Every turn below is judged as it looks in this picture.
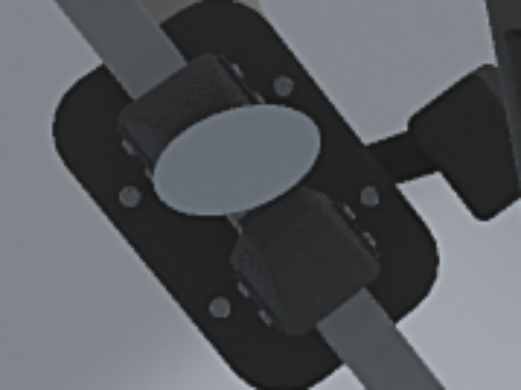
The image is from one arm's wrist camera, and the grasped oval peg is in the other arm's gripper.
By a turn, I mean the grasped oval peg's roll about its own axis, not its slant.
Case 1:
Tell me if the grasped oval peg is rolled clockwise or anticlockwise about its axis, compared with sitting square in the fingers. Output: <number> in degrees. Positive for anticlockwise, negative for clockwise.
-15.8
